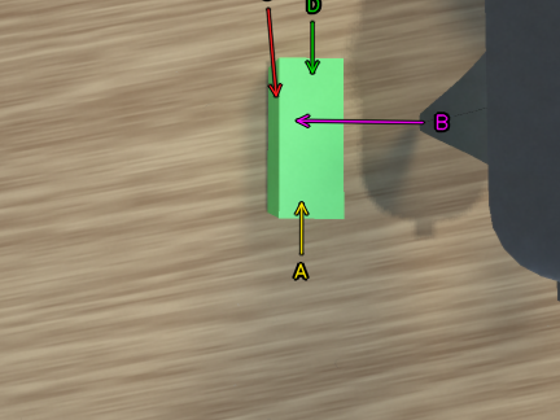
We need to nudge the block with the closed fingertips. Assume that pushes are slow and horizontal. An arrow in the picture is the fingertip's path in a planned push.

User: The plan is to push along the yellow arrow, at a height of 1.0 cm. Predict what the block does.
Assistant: It slides along with almost no turn.
